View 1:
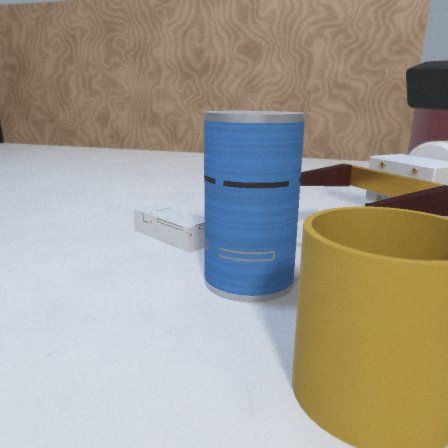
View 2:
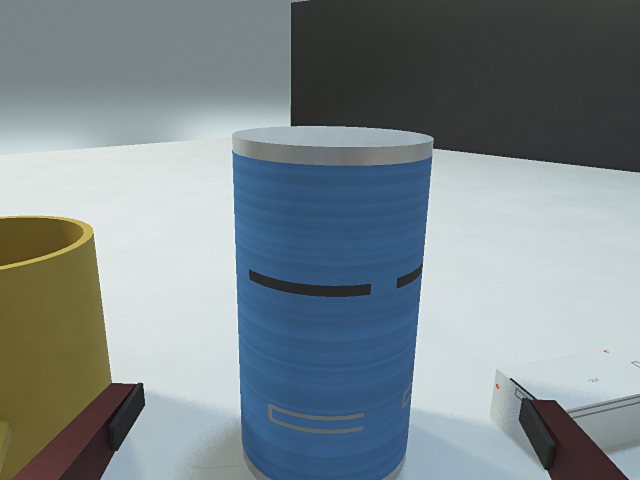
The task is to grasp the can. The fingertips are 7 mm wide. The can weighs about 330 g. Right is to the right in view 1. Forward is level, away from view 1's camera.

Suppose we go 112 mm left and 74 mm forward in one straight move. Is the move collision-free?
No
